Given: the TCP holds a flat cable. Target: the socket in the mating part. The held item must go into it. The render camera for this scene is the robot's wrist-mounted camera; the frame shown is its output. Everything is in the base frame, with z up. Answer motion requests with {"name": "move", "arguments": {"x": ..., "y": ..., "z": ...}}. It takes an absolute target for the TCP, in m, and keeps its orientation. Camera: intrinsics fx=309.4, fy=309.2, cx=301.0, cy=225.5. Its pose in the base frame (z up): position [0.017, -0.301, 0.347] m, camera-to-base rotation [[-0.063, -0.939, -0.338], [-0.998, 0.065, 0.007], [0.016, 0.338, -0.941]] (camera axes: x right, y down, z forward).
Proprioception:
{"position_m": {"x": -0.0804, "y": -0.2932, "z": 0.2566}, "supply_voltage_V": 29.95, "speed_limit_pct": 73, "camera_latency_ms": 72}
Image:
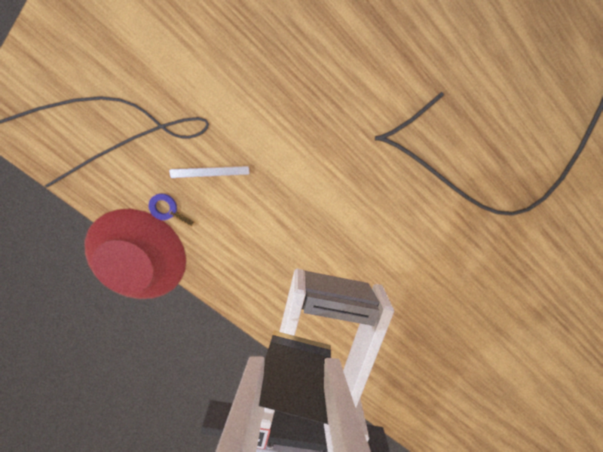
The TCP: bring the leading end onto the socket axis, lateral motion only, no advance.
{"name": "move", "arguments": {"x": -0.0729, "y": -0.3135, "z": 0.2554}}
